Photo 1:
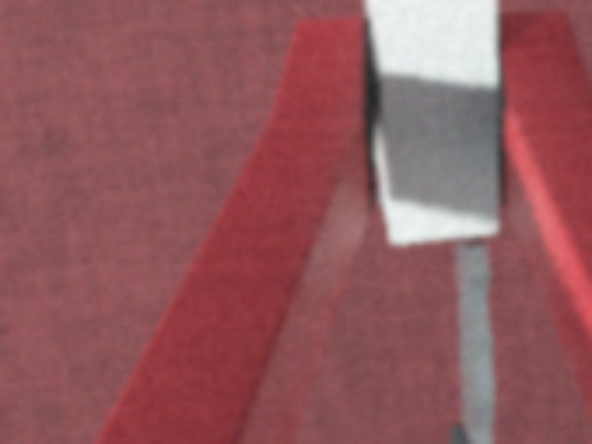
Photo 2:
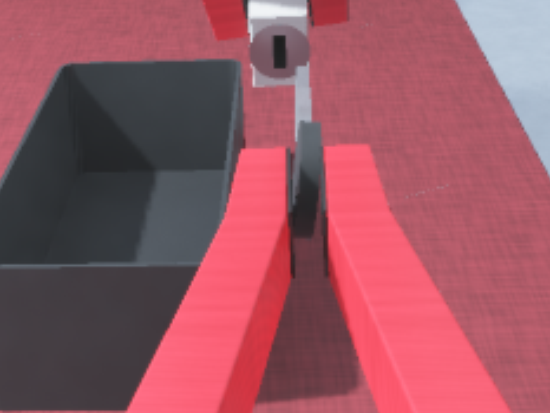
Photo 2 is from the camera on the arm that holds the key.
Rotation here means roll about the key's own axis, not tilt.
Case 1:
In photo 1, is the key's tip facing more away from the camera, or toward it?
toward

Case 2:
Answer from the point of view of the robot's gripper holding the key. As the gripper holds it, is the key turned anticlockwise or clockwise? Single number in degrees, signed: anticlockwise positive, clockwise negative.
-7

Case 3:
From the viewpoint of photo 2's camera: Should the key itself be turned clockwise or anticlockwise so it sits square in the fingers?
anticlockwise

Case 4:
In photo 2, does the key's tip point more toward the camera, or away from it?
away

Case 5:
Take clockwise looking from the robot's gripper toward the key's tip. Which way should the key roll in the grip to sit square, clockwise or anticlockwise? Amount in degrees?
anticlockwise, 7°
